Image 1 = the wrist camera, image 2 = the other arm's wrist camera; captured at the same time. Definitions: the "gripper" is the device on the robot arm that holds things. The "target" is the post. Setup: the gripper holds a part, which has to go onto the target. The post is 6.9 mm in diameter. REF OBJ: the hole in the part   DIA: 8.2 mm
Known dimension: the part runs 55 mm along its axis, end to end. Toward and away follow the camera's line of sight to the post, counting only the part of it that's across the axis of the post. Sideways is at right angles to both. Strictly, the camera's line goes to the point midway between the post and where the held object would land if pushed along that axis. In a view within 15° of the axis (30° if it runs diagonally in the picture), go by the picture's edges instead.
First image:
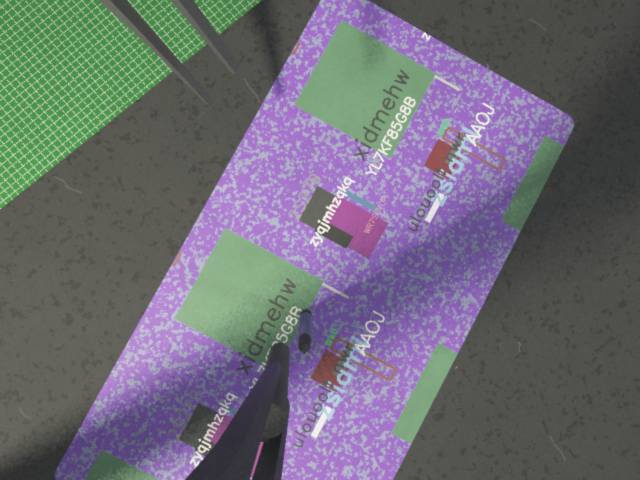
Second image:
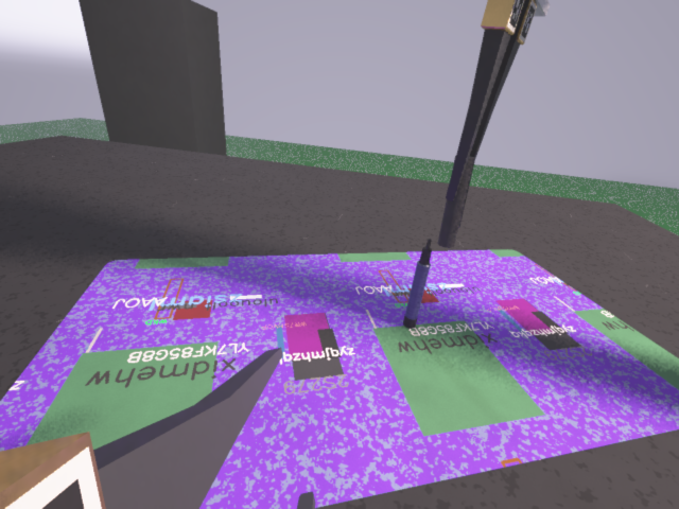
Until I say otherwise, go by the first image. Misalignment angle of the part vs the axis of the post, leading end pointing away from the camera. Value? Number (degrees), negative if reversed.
1
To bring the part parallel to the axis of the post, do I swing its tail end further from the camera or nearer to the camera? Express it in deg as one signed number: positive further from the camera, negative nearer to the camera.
1
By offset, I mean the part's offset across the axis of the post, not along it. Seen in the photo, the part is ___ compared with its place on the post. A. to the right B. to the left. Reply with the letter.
B
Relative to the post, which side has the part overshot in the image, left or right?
Left
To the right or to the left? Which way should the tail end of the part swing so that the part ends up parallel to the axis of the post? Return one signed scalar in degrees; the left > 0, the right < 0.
3
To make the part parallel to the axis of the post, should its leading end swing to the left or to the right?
right
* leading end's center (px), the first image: (279, 352)
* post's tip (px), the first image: (304, 351)
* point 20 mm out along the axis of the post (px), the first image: (303, 369)
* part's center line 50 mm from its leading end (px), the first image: (270, 412)
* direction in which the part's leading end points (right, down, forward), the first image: [-0.09, 0.03, 1.00]
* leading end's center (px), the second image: (445, 244)
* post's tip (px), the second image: (429, 239)
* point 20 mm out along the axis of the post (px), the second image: (436, 210)
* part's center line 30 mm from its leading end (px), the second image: (455, 199)
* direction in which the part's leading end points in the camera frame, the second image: [-0.05, 0.90, 0.43]
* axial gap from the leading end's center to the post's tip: 1.1 mm
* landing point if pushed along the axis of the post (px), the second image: (445, 246)
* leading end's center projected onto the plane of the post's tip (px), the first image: (279, 351)
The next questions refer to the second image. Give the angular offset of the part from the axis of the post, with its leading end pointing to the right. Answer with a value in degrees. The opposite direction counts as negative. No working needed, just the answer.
3
